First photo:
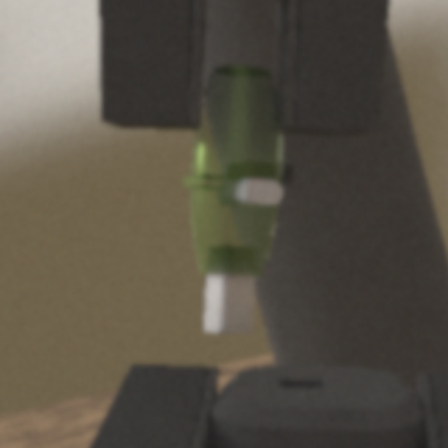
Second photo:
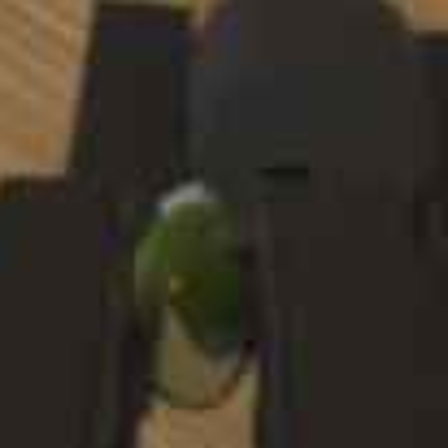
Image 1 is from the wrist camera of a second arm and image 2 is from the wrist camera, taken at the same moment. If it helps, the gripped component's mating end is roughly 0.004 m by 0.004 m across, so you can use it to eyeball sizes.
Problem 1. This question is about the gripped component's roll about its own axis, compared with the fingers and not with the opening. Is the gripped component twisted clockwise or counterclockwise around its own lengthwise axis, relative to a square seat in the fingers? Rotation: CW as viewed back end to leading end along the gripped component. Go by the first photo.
counterclockwise
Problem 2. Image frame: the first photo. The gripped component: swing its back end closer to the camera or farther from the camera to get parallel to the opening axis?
closer
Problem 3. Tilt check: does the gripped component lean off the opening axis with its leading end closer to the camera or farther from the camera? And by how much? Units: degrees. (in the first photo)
closer, 7°
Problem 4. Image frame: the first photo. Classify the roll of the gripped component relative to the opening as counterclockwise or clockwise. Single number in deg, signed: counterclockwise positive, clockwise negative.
+34
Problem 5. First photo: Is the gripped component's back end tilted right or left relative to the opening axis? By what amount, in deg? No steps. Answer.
0°
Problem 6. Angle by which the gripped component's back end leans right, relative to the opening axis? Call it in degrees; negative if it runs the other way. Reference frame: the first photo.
0
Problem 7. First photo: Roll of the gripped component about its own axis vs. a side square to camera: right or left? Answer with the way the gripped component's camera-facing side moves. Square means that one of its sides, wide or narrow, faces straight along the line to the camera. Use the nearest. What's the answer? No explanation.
right
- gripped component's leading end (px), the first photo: (228, 332)
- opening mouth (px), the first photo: (300, 383)
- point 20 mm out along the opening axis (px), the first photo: (307, 189)
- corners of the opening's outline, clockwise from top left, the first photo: (279, 378), (323, 379), (323, 387), (277, 386)
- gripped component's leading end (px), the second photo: (193, 211)
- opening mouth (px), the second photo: (285, 192)
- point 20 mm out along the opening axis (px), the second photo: (296, 322)
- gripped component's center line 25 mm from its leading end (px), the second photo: (195, 350)
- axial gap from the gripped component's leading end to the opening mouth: 4.9 mm
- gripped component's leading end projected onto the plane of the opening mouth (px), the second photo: (193, 182)
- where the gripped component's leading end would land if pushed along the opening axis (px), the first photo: (226, 380)
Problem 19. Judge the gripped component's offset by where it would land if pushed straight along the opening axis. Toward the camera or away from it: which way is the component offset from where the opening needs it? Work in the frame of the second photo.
Toward
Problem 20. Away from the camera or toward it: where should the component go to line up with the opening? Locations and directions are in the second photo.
Away from it
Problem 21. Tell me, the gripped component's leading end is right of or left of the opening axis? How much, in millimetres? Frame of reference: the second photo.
left, 7.6 mm
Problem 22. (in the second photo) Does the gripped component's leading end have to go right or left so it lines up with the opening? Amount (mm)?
right, 7.6 mm
